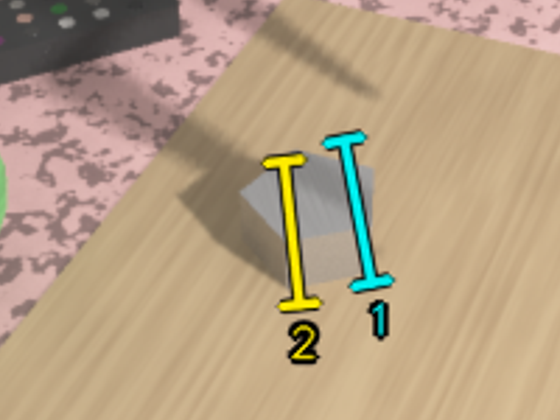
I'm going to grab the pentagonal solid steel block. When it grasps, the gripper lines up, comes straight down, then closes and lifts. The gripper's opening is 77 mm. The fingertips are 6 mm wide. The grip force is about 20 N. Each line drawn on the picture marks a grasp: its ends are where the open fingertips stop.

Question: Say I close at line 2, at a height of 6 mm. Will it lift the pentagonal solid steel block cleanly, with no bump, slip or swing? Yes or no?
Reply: Yes
